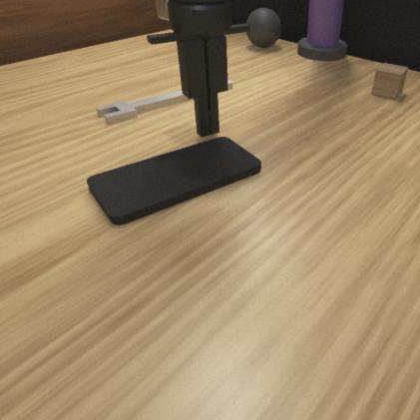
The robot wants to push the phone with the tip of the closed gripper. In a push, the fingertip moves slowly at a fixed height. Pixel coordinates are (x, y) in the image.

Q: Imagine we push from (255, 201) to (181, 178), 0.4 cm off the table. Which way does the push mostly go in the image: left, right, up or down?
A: left

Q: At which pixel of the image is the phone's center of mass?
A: (178, 174)

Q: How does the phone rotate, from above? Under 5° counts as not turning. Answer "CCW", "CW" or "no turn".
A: no turn
